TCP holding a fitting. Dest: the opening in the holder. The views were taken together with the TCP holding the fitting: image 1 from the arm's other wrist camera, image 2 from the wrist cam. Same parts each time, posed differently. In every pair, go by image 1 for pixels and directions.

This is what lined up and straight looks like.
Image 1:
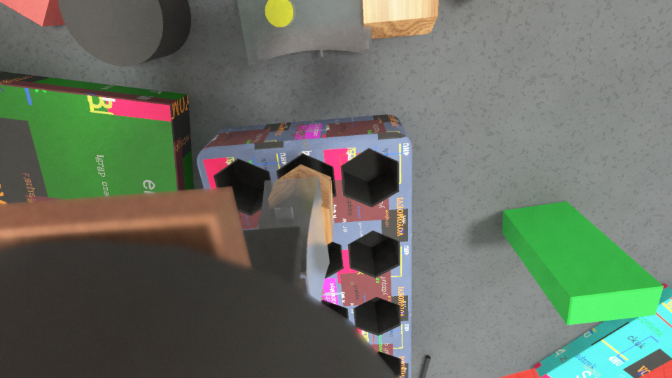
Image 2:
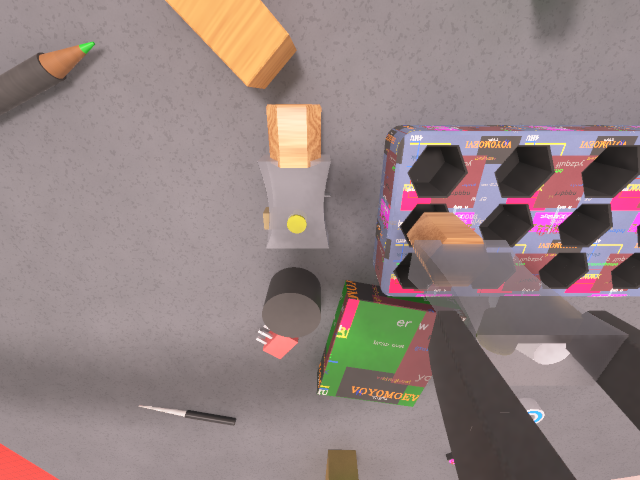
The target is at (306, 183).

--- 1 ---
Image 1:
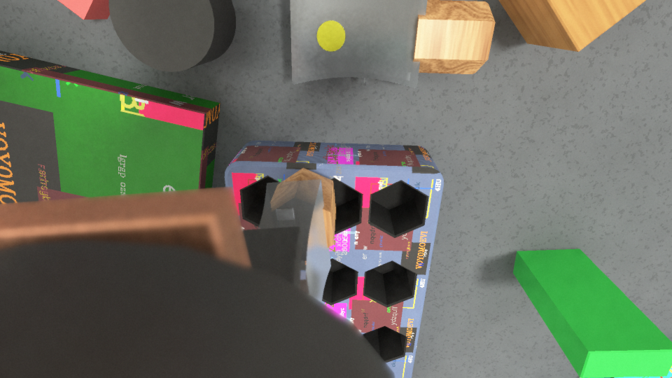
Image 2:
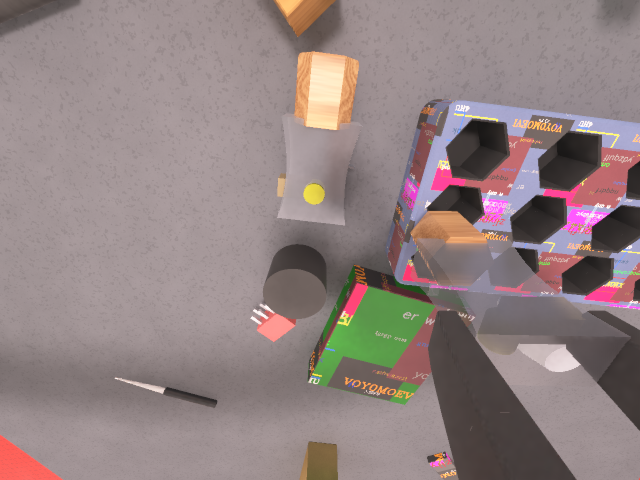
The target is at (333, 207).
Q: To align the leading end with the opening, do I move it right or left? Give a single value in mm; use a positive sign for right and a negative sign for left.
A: +13.0
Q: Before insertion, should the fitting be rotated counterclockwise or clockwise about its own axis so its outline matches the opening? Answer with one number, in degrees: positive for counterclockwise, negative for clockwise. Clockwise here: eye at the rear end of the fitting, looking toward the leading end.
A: -6
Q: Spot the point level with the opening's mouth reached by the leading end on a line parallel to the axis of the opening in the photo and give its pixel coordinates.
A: (308, 193)
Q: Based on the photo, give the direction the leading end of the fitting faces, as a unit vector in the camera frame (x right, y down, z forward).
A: [0.03, -0.43, 0.90]

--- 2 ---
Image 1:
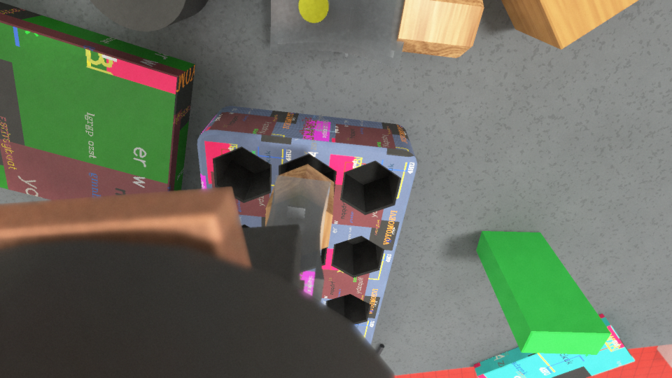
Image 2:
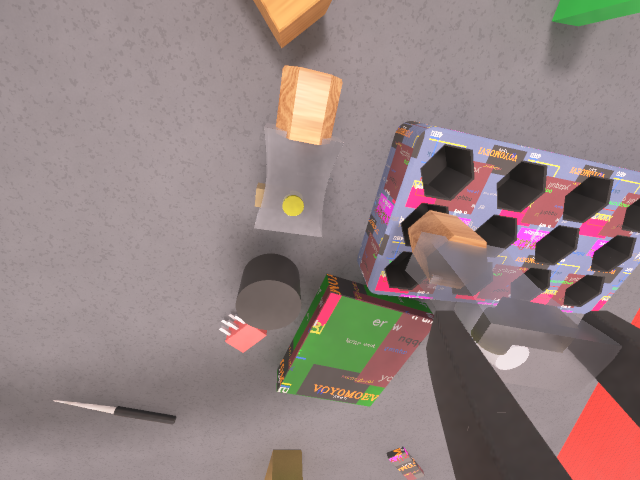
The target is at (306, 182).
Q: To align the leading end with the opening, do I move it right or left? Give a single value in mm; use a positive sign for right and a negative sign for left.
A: +0.1
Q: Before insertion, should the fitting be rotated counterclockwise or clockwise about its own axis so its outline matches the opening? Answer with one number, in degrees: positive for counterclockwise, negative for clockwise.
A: +1
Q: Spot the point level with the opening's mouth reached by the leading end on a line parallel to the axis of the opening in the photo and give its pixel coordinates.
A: (306, 182)
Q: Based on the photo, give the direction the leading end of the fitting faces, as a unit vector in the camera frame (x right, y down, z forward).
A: [0.01, -0.45, 0.89]

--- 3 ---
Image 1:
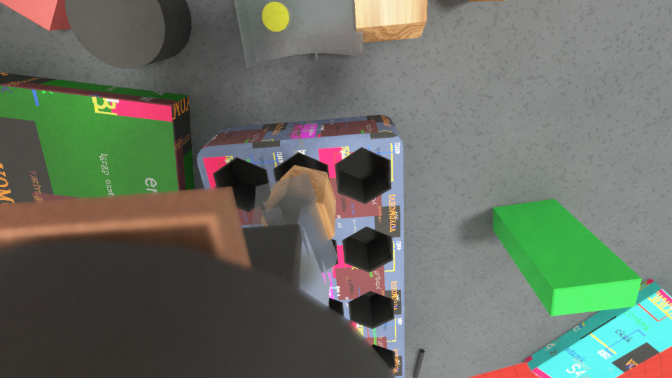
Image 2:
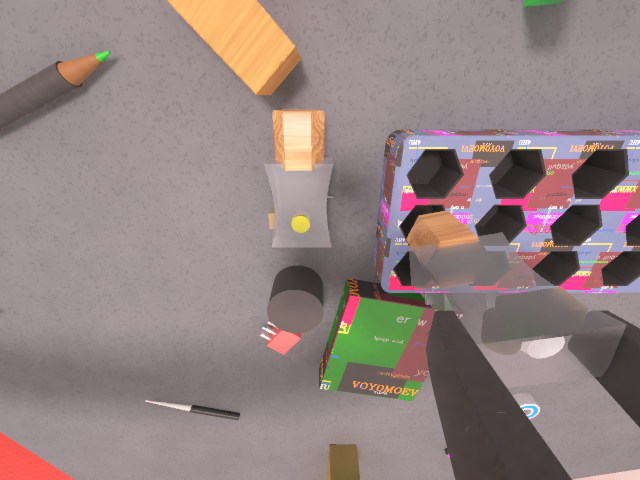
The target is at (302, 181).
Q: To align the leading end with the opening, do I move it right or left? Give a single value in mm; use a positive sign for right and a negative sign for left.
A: -2.2
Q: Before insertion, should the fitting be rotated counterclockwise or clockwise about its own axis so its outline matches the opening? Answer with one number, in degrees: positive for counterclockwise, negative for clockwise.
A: -11
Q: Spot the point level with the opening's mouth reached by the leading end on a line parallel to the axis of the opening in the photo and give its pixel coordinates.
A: (308, 177)
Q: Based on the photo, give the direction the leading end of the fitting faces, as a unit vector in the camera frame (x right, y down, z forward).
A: [0.01, -0.45, 0.89]

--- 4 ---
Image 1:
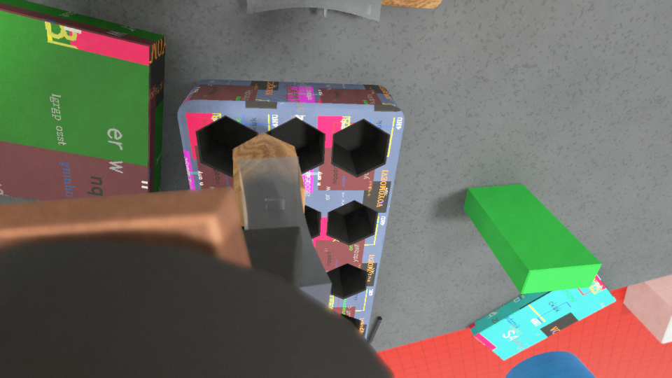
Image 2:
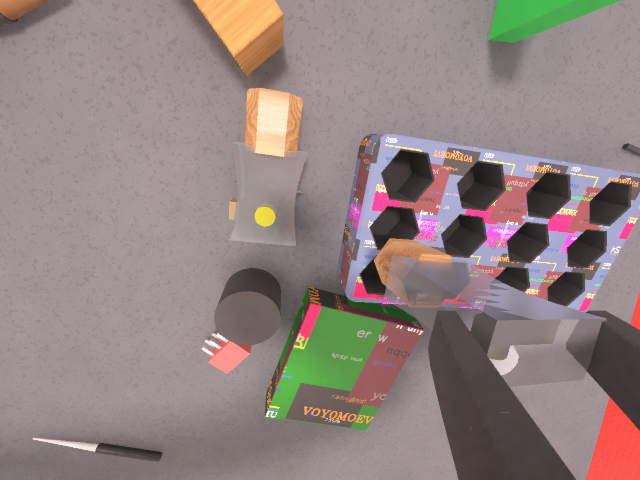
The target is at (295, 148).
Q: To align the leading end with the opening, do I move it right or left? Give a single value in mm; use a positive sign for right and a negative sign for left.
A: +13.7
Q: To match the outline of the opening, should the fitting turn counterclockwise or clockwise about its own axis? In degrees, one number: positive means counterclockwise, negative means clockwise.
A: 0
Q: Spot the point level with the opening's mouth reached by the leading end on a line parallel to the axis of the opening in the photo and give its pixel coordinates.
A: (266, 146)
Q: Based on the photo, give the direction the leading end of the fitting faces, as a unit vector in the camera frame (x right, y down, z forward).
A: [-0.22, -0.62, 0.75]
